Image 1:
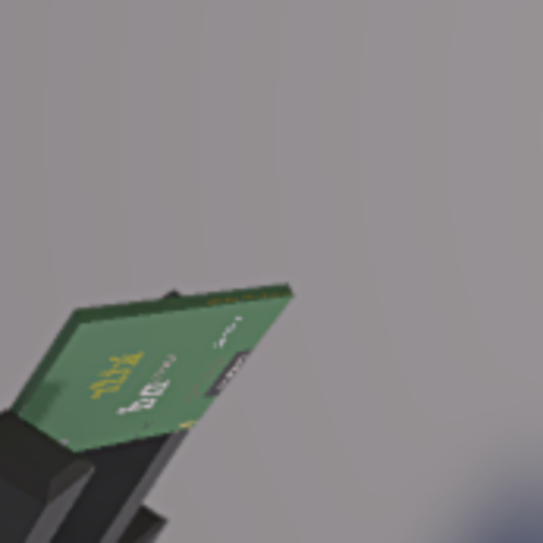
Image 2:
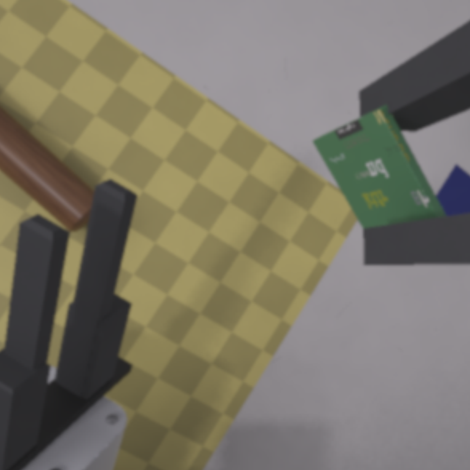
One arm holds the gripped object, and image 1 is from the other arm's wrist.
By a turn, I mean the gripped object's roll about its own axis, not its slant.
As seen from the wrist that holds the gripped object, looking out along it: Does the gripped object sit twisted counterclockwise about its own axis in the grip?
Yes
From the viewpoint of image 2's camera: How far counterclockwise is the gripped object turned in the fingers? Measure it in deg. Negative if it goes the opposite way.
31
